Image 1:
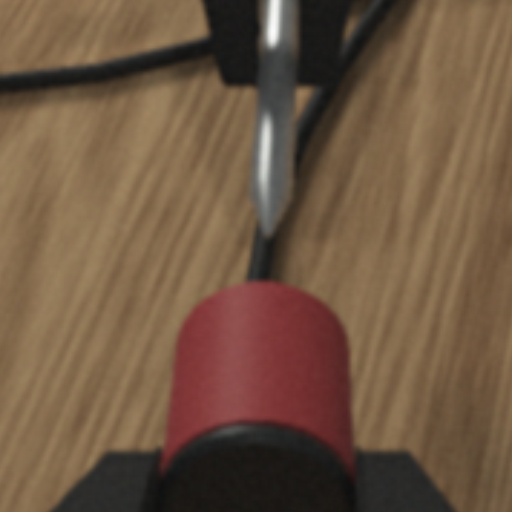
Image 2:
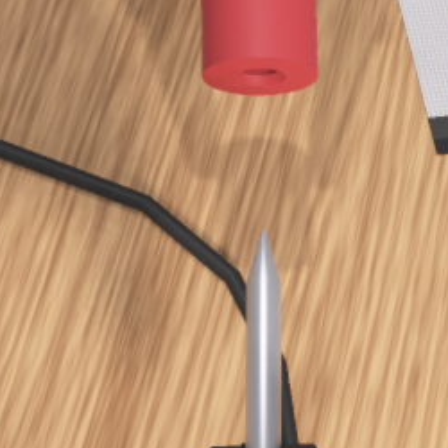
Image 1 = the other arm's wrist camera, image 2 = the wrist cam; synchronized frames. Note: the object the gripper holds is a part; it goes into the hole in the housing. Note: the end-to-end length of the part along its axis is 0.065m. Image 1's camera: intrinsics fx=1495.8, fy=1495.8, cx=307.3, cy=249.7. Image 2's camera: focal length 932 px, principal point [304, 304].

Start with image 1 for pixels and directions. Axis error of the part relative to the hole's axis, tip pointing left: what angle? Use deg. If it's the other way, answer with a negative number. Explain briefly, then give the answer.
Tip at [267, 235]
50 mm back along its center line: [280, 37]
If it were straight, that would be at [274, 59]
The difference has a component of 4.4 px right
At about 6.35 px/mm, that's 4.4 / 6.35 = 0.7 mm
Its tail end leans asin(0.7 / 50) = 1° that way, so its tip points left
Answer: 1
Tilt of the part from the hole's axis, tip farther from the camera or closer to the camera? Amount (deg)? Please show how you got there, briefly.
Tip at [267, 235]
50 mm back along its center line: [280, 37]
If it were straight, that would be at [274, 59]
The difference has a component of 23.2 px closer to the camera
At about 5.72 px/mm, that's 23.2 / 5.72 = 4.1 mm
Its tail end leans asin(4.1 / 50) = 5° that way, so its tip points farther from the camera
Answer: farther, 5°
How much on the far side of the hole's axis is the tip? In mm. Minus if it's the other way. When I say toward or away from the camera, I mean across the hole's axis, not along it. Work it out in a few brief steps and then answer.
Image 1: tip at [267, 235], hole at [263, 352]
Image 2: tip at [263, 231], hole at [260, 77]
Let g be the gap along the axis, d the offset away from image 1's camera, and s the offset to the right in image 1
s ≈ 0.0 mm
In image 1 it looks 15.3 mm out along the axis: 0.62 g - 0.78 d = 15.3
In image 2 it looks 25.9 mm out along the axis: 0.95 g + 0.32 d + 0.02 s = 25.9
Solving: g = 26.7 mm, d = 1.6 mm
Answer: 1.6
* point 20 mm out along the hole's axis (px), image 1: [267, 254]
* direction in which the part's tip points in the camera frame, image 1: [-0.02, 0.63, -0.78]
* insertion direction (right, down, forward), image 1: [0.00, 0.57, -0.82]
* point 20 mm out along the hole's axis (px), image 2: [262, 190]
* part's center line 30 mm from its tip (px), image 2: [263, 404]
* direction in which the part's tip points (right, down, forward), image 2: [-0.01, -0.99, 0.17]
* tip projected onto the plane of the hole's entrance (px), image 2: [260, 80]
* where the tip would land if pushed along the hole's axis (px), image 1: [262, 364]
